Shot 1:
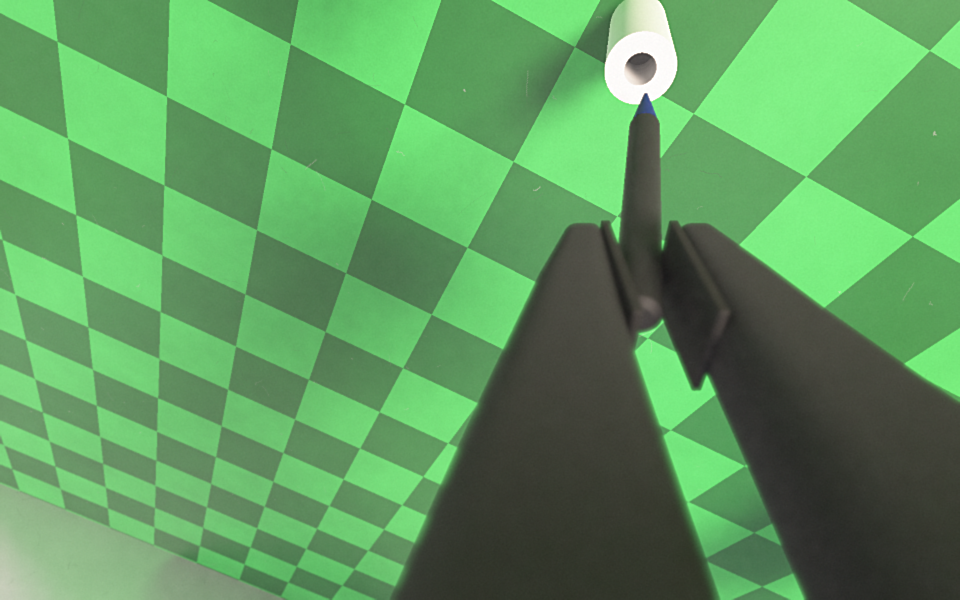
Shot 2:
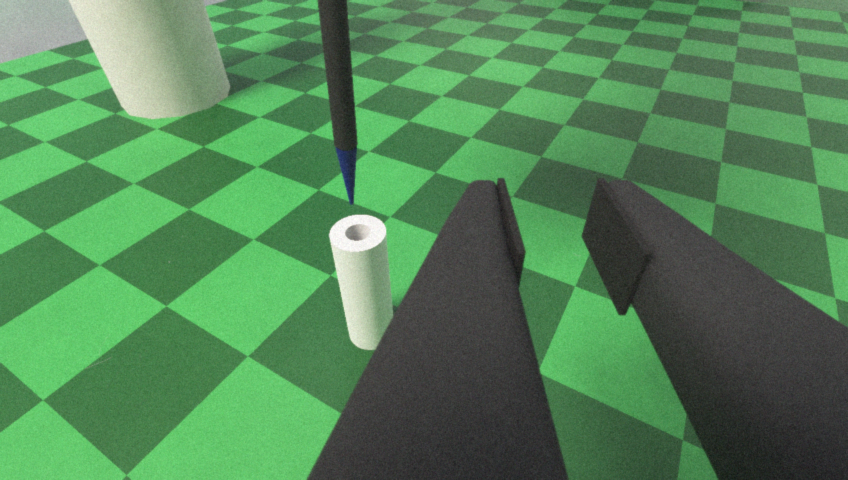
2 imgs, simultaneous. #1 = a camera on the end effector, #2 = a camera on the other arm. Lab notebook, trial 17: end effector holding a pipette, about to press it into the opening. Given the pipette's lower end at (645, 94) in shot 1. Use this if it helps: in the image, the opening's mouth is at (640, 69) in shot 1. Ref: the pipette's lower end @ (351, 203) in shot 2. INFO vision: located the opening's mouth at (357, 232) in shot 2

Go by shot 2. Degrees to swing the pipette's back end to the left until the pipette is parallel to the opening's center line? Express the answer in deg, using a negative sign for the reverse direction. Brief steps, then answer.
Tip at (351, 203)
50 mm back along its center line: (334, 26)
If it were straight, that would be at (326, 28)
The difference has a component of 8.8 px to the right
At about 4.42 px/mm, that's 8.8 / 4.42 = 2.0 mm
Its back end leans asin(2.0 / 50) = 2° that way, so its tip points to the left
Answer: 2
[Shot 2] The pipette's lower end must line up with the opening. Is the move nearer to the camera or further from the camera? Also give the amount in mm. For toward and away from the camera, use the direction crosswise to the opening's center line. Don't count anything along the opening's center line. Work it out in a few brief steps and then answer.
Shot 2: tip at (351, 203), opening at (357, 232)
Shot 1: tip at (645, 94), opening at (640, 69)
Let g be the gap along the axis, d the offset away from shot 2's camera, and s the offset to the right in shot 2
s ≈ -0.6 mm
In shot 2 it looks 8.9 mm out along the axis: 0.76 g + 0.65 d = 8.9
In shot 1 it looks 6.0 mm out along the axis: 0.27 g + 0.96 d + 0.07 s = 6.0
Solving: g = 8.3 mm, d = 4.0 mm
Answer: nearer, 4.0 mm
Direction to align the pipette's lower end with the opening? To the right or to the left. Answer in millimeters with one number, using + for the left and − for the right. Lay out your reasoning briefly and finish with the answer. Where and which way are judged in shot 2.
Tip at (351, 203), opening at (357, 232)
Gap along the axis ≈ 8.3 mm
Pushed straight in, it lands at (354, 224)
Its miss has a component of 1.9 px to the left
Scale that way ≈ 3.21 px/mm
Offset = 1.9 / 3.21 = 0.6 mm
Answer: -0.6
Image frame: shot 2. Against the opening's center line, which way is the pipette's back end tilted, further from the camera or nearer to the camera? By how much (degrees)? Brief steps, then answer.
Tip at (351, 203)
50 mm back along its center line: (334, 26)
If it were straight, that would be at (326, 28)
The difference has a component of 1.4 px further from the camera
At about 1.3 px/mm, that's 1.4 / 1.3 = 1.1 mm
Its back end leans asin(1.1 / 50) = 1° that way, so its tip points nearer to the camera
Answer: further, 1°
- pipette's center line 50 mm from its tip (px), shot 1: (641, 194)
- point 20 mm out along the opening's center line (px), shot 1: (641, 94)
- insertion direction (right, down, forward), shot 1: [0.21, -0.61, 0.76]
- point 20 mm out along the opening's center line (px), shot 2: (350, 178)
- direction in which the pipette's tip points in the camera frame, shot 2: [-0.03, 0.76, 0.65]
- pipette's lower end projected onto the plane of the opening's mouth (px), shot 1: (644, 84)
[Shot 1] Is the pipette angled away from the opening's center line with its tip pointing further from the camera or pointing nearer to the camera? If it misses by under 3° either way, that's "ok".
ok
